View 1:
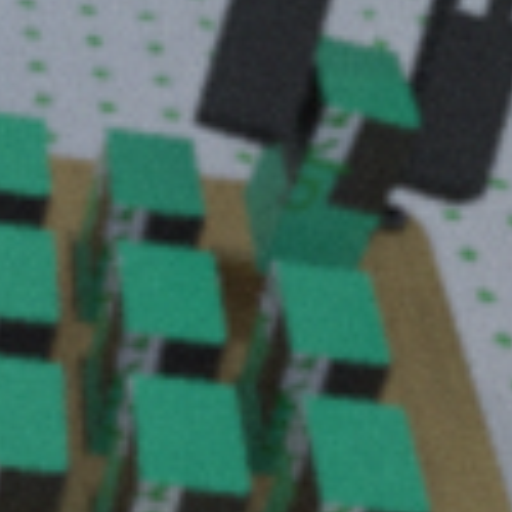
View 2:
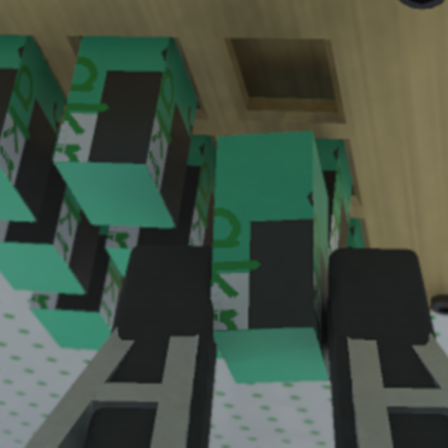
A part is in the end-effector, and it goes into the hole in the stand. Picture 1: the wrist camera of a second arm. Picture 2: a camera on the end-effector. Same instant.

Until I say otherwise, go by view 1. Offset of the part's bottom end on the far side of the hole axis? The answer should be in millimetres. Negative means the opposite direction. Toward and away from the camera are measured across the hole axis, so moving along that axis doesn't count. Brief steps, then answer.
View 1: leading end at [293, 242], hole at [271, 299]
View 2: leading end at [274, 166], hole at [282, 82]
Let g be the gap along the axis, d the offset away from view 1's camera, and s the offset to the right in view 1
s ≈ 0.5 mm
In view 1 it looks 6.8 mm out along the axis: 0.83 g + 0.56 d = 6.8
In view 2 it looks 9.6 mm out along the axis: 0.86 g - 0.51 d + 0.04 s = 9.6
Solving: g = 9.8 mm, d = -2.3 mm
Answer: -2.3

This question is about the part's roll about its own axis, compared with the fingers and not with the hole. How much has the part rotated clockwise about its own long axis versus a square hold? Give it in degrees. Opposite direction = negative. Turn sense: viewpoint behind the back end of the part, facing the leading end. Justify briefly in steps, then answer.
Across its leading end, its midline runs from [249, 232] to [336, 252]
Square in the fingers, that would run from [249, 229] to [337, 255]
So it's rolled about 8° anticlockwise
Answer: -8

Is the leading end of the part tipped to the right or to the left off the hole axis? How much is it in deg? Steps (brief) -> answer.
Leading end at [293, 242]
20 mm back along its center line: [356, 95]
If it were straight, that would be at [339, 92]
The difference has a component of 18.0 px to the right
At about 9.37 px/mm, that's 18.0 / 9.37 = 1.9 mm
Its back end leans asin(1.9 / 20) = 5° that way, so its leading end points to the left
Answer: left, 5 degrees
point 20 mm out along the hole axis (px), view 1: [314, 156]
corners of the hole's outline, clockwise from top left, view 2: [221, 42], [322, 44], [337, 119], [245, 117]
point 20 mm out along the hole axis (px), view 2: [262, 241]
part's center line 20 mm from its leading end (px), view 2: [272, 337]
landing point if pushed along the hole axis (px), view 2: [283, 92]
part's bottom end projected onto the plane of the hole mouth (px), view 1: [272, 311]

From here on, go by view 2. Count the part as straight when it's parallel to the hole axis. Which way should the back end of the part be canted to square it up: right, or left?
It should be canted left.

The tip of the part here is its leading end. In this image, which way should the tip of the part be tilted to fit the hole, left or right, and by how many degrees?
Right, 6 degrees

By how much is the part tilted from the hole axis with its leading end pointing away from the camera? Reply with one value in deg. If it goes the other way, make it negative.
1
